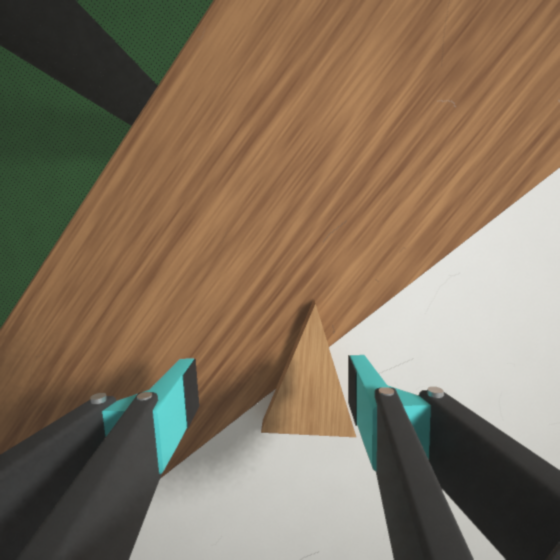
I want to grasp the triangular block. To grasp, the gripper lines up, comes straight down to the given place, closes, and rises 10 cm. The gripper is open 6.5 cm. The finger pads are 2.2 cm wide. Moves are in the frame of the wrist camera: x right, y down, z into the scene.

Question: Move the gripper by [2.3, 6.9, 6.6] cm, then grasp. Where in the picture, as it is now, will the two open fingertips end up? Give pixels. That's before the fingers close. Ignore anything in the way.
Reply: [260, 461] and [365, 460]

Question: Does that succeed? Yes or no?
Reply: No

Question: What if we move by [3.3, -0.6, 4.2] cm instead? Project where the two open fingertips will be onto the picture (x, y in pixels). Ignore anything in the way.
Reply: [275, 350] and [393, 347]

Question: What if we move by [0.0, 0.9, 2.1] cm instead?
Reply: [207, 388] and [339, 385]

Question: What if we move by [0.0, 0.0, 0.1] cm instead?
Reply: [198, 381] and [347, 378]

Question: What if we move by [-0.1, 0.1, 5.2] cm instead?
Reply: [216, 358] and [327, 356]

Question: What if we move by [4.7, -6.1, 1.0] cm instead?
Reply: [303, 244] and [446, 239]

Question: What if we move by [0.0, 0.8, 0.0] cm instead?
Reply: [196, 401] and [347, 398]

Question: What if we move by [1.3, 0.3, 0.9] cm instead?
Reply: [229, 384] and [371, 381]
